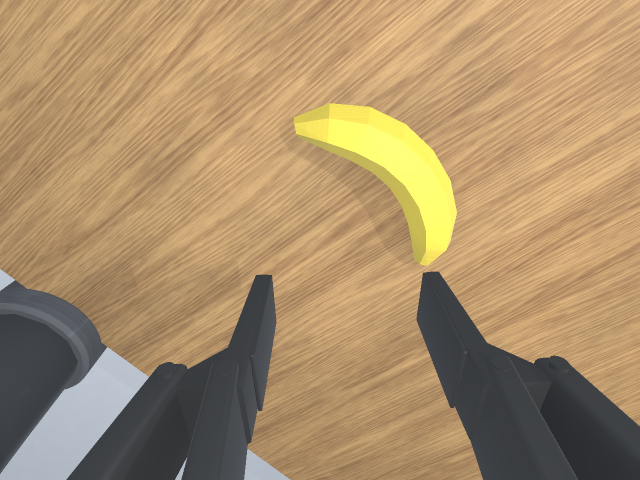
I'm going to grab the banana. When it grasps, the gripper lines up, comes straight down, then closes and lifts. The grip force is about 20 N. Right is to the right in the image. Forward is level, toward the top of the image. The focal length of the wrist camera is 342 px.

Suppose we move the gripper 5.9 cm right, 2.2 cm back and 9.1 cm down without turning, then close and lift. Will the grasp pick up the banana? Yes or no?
Yes

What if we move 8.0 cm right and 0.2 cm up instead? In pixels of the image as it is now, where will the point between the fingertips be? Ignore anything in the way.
(547, 300)

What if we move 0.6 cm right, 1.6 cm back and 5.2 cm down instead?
(348, 265)

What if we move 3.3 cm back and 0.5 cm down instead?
(343, 348)

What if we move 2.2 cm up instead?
(351, 335)

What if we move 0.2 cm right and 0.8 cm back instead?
(350, 314)

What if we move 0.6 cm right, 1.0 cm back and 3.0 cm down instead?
(354, 278)

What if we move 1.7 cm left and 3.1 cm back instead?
(307, 353)

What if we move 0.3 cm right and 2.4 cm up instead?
(359, 340)
